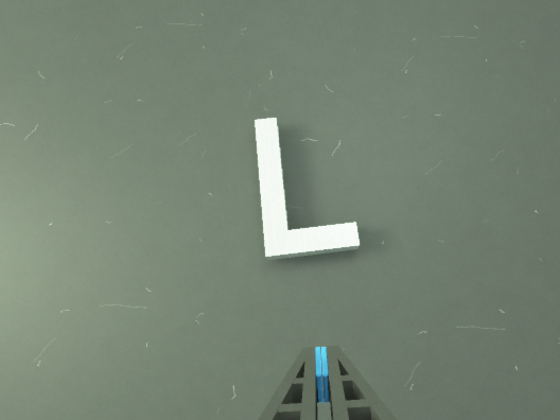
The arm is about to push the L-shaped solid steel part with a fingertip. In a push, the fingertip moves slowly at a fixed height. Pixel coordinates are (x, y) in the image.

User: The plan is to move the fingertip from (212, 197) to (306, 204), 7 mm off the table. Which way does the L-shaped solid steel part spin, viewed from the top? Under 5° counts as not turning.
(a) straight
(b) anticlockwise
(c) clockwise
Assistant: a
